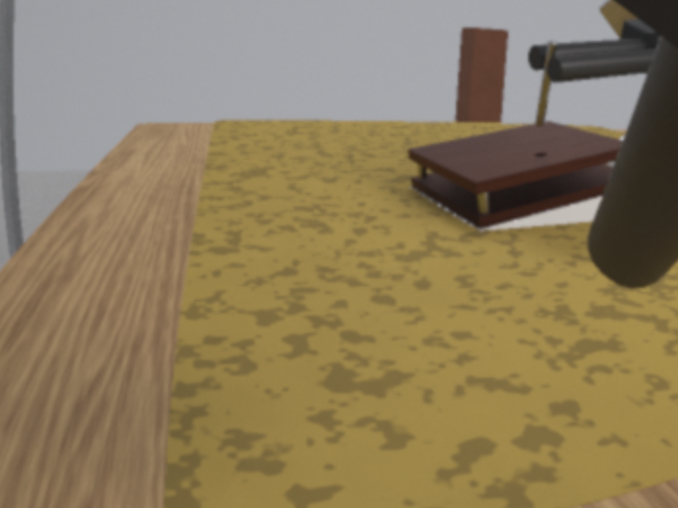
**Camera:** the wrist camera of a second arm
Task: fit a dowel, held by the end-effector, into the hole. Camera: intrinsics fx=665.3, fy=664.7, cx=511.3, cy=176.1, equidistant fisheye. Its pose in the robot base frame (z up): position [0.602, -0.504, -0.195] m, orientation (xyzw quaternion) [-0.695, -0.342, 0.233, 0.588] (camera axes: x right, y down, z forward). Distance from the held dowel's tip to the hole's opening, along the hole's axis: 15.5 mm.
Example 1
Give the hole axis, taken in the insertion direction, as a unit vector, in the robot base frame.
[0.04, 0.17, -0.98]
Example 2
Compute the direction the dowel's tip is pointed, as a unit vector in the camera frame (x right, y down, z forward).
[-0.13, 0.86, 0.49]
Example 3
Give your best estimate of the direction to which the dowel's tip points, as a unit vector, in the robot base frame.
[-0.27, 0.16, -0.95]
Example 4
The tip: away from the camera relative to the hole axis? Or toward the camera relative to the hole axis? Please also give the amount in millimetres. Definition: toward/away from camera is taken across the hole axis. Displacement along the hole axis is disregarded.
Can't tell exactly from this view: probably between 12.0 mm toward and 5.0 mm away. A closer look or another angle would help.
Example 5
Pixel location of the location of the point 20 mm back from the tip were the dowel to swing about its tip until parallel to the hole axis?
(536, 86)
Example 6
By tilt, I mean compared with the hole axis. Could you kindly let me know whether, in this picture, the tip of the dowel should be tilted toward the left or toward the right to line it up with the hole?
The tip should be tilted toward the right.
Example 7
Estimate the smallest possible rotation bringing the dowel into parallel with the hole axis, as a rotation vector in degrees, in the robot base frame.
[0, -17, -3]
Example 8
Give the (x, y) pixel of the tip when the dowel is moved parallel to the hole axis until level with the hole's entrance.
(541, 154)
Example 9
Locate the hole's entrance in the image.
(540, 154)
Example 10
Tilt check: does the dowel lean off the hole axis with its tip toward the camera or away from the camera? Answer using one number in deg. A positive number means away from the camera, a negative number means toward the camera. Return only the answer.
12.8
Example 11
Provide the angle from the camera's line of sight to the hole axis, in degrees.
75.2
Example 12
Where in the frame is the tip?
(539, 125)
